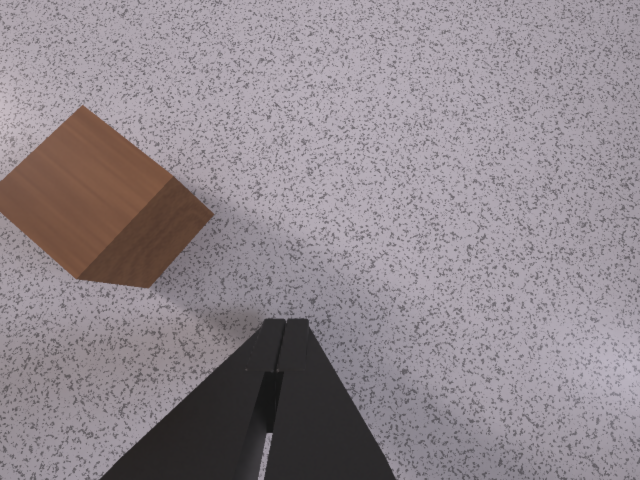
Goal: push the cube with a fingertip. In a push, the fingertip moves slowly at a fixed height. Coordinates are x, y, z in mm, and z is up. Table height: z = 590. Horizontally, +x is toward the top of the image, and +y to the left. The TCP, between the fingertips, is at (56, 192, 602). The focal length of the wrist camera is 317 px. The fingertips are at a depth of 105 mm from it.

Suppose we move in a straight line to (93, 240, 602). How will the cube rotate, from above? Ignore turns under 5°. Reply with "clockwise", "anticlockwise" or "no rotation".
no rotation

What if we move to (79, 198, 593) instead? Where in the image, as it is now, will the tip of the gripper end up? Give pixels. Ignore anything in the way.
(276, 276)

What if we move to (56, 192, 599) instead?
(287, 342)
